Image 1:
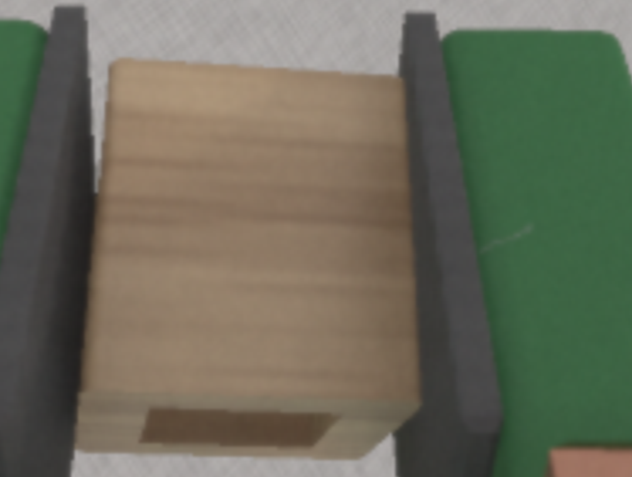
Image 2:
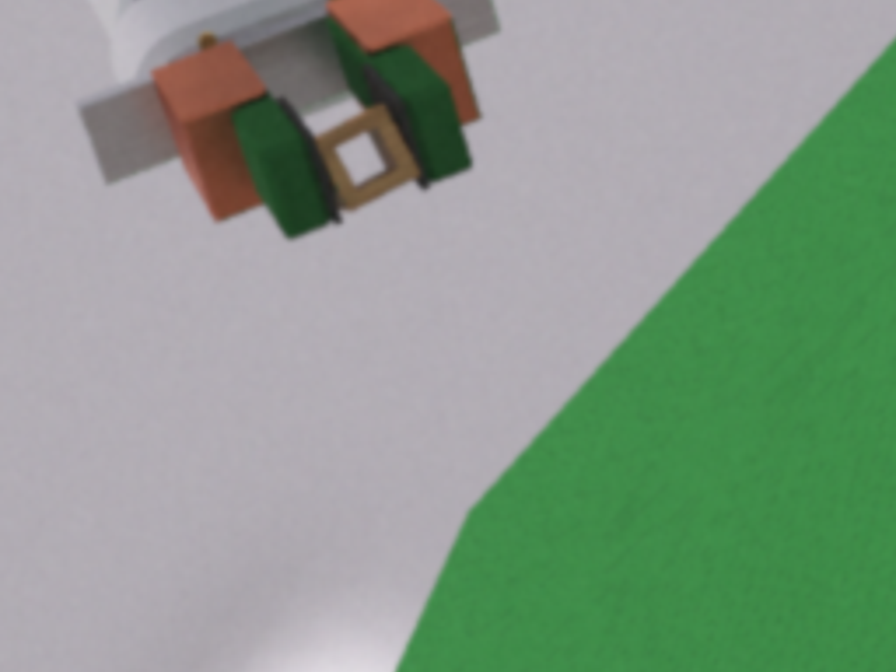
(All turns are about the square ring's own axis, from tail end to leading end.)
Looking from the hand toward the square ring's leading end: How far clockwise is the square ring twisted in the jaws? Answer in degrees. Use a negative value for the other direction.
+6

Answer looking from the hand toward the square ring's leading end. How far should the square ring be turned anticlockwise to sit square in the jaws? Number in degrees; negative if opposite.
+6

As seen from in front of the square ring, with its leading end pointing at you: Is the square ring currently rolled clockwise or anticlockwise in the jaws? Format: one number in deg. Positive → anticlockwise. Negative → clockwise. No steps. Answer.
+6
